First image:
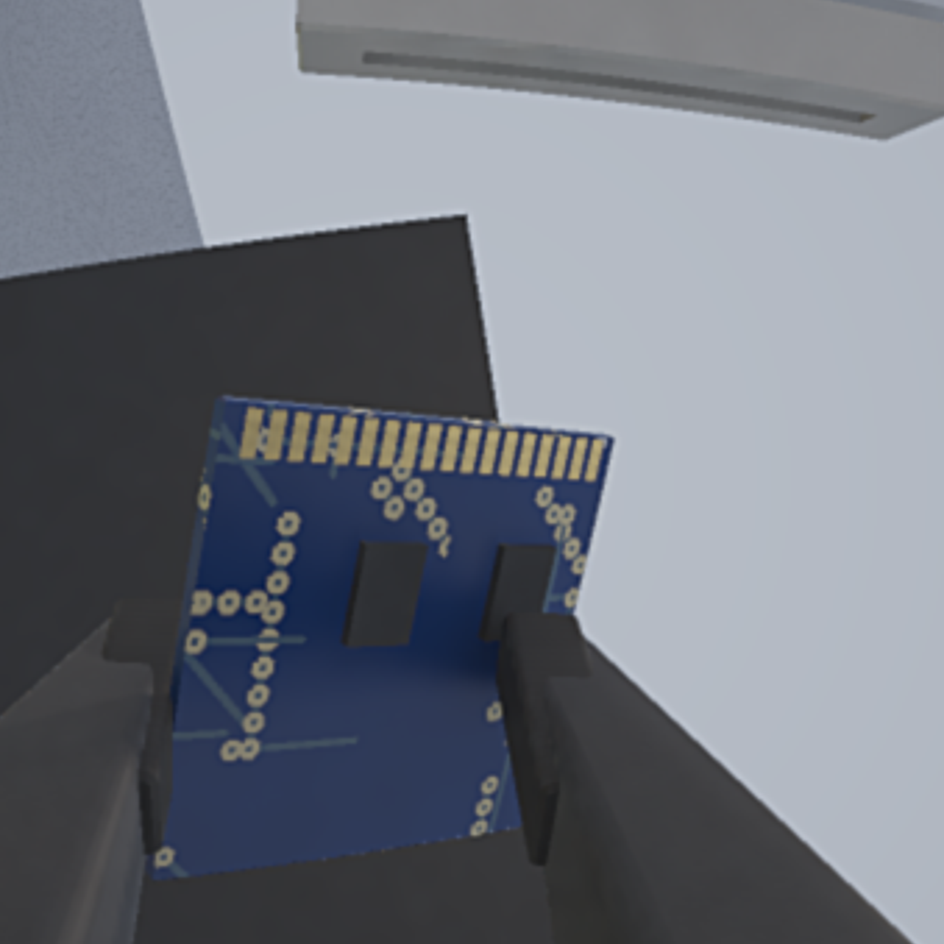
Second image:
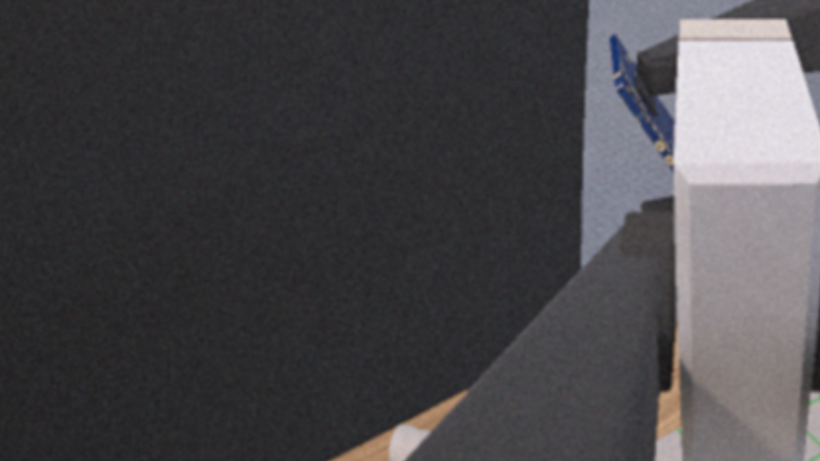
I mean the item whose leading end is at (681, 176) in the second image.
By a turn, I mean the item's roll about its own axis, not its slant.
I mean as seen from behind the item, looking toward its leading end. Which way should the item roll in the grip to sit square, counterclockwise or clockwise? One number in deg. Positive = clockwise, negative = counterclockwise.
-31
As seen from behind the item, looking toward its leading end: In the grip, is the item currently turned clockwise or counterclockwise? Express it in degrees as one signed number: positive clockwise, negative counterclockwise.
31
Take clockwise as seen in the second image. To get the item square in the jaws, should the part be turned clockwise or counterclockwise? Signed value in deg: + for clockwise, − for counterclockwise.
31
